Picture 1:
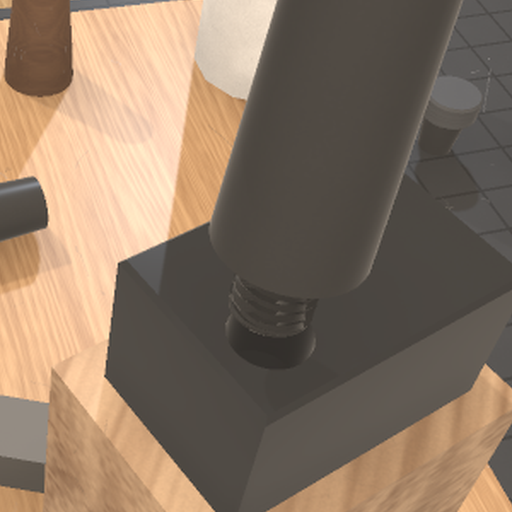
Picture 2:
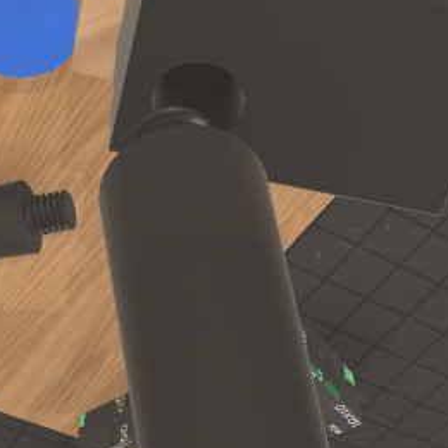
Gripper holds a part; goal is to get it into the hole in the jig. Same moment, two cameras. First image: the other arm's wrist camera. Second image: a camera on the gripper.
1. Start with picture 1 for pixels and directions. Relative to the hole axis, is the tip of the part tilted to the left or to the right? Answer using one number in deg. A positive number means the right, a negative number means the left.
-1
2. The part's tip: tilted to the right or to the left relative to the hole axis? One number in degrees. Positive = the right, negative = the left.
-1
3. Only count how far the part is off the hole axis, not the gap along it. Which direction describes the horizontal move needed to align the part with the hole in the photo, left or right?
Right
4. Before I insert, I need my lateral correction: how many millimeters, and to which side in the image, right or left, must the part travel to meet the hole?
1.6 mm, right
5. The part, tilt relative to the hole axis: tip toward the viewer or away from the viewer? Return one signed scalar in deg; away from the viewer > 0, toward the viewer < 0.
-7
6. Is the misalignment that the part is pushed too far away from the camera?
No
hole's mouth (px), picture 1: (270,334)
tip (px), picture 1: (269,308)
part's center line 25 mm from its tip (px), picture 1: (303,202)
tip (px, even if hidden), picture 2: (173,141)
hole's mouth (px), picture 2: (198,102)
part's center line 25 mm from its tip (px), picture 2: (190,229)
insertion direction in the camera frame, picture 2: [-0.08, -0.72, 0.69]
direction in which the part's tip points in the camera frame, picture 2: [-0.19, -0.70, 0.69]
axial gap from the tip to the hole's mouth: 11.6 mm
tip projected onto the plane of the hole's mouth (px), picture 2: (173,104)
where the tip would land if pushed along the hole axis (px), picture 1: (257,348)
